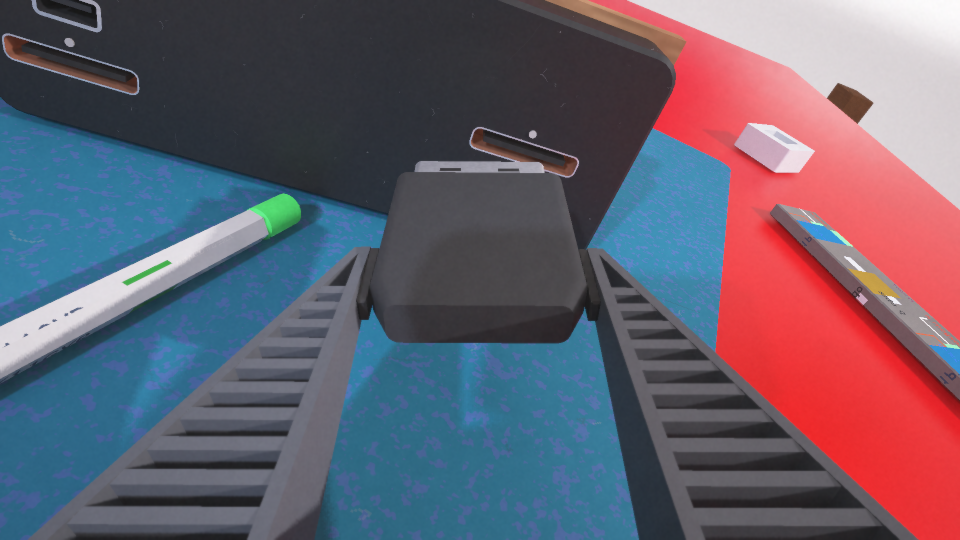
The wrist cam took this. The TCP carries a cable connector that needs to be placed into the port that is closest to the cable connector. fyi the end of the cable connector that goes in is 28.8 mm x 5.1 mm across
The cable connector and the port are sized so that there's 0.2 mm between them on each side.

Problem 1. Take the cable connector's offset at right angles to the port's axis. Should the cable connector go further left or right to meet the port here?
right
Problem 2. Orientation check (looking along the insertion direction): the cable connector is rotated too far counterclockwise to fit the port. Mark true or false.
True
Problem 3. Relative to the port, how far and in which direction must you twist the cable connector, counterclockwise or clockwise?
Twist it 18° clockwise.
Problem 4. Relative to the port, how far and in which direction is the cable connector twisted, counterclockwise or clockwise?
It's twisted 18° counterclockwise.
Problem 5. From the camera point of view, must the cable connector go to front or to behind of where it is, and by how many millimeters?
To behind, 7 mm
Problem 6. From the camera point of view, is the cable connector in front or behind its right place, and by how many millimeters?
In front, 7 mm
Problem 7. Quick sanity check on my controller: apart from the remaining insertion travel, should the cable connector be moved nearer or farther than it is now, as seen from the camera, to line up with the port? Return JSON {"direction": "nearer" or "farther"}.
{"direction": "farther"}
